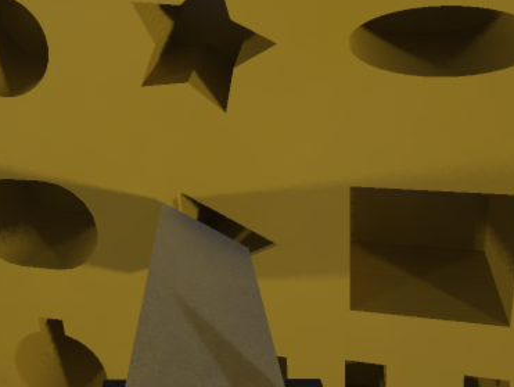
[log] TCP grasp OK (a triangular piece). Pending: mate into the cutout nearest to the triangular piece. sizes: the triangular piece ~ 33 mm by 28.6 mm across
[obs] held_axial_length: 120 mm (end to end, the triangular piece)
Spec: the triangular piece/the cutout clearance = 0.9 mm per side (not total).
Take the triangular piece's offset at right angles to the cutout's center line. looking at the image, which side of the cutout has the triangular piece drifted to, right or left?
left
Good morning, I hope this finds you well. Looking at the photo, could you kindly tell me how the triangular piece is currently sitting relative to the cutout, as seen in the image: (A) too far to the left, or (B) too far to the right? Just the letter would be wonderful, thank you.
A
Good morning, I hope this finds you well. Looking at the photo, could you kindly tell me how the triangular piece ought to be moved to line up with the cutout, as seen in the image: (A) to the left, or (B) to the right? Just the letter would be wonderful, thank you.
B
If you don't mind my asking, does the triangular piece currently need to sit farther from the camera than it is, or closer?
closer
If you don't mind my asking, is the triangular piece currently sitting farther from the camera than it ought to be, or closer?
farther
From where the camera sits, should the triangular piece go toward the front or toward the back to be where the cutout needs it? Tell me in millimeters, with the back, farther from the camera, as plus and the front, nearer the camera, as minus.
-2.7 mm
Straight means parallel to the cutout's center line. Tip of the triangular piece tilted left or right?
Left
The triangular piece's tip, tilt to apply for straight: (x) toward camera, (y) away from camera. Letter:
x
